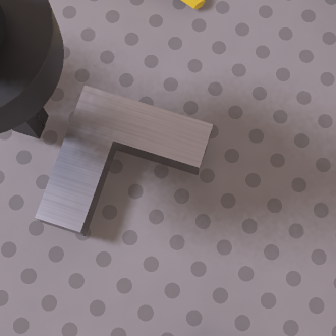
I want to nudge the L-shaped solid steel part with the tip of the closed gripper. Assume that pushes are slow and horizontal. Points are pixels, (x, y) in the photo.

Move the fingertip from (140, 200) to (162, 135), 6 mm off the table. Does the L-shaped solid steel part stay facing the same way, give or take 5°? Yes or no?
No

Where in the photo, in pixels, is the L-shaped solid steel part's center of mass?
(115, 151)

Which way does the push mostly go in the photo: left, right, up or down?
up
